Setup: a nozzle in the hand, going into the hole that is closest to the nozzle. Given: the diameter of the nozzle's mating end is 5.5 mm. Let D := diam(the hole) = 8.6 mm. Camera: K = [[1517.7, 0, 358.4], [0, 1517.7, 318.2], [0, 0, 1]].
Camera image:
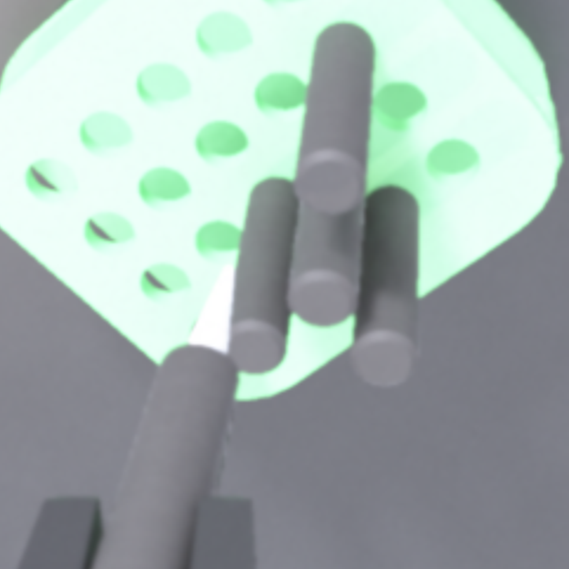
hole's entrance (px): x=282, y=96
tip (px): x=229, y=270
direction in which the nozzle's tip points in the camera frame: [0.09, -0.57, 0.82]
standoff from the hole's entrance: 49.6 mm
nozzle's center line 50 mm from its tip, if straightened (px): x=175, y=544

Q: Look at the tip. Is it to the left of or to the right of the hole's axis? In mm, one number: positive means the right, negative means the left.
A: -2.7

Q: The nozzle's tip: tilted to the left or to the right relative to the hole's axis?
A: right

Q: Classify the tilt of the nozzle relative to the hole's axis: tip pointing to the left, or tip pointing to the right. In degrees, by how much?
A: right, 3°
